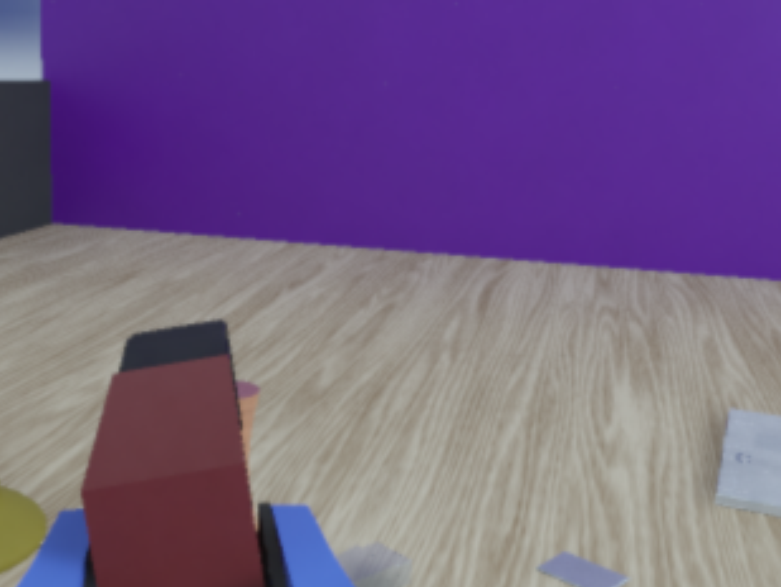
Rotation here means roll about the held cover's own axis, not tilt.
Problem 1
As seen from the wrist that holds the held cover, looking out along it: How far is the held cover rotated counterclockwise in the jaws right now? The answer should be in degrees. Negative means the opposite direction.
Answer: +9
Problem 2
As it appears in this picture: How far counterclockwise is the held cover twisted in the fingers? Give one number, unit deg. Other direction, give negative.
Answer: +9
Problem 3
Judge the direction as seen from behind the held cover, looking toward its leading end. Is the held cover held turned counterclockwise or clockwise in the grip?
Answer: Counterclockwise
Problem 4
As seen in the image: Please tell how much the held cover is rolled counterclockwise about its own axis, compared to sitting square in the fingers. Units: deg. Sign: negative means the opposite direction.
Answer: +9
